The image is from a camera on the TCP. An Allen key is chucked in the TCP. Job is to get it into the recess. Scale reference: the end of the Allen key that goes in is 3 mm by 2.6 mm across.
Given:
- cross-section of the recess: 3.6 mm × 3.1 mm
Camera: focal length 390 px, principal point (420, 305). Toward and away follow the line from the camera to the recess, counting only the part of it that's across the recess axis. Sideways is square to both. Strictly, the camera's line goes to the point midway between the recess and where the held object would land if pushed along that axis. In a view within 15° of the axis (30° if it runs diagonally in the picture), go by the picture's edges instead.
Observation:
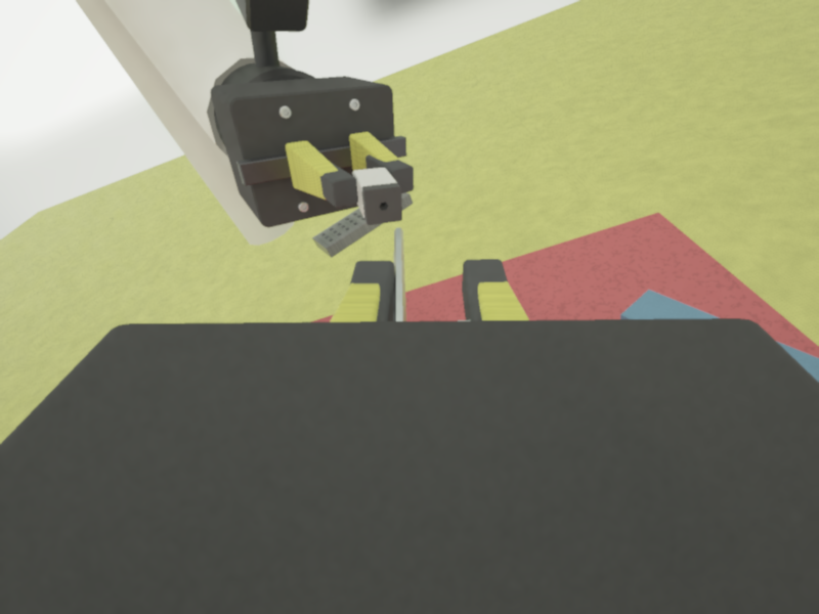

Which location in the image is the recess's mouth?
(383, 206)

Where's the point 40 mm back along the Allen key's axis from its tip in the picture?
(399, 294)

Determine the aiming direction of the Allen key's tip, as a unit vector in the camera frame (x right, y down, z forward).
[-0.05, -0.55, 0.83]

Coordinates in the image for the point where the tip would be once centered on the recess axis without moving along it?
(399, 231)

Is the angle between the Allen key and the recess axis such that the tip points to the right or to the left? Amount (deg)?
right, 12°

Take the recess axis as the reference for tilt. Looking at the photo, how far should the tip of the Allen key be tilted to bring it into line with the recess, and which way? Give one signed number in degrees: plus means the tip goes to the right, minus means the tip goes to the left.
-12°

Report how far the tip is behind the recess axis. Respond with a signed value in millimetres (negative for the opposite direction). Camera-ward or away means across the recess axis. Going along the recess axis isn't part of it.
-0.1

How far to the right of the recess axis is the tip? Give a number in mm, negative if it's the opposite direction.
-0.1

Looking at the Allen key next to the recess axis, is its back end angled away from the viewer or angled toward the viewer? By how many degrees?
toward, 8°

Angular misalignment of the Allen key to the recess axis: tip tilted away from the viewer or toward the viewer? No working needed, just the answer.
away

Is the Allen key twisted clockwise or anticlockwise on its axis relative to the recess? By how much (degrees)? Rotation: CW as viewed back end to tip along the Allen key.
Unclear from this view: probably between 7° clockwise and 25° anticlockwise. I'd look again from closer, or from another side.
